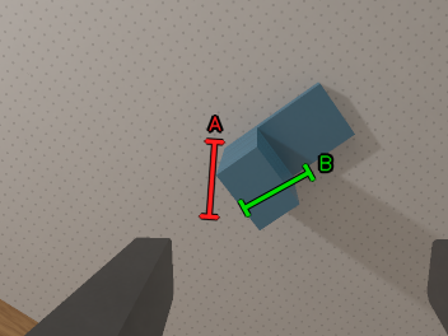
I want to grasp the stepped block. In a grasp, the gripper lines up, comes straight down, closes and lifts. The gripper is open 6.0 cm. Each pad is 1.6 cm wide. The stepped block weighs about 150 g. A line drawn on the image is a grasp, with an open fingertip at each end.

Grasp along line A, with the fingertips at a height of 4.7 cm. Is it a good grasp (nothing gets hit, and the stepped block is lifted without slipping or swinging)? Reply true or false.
false
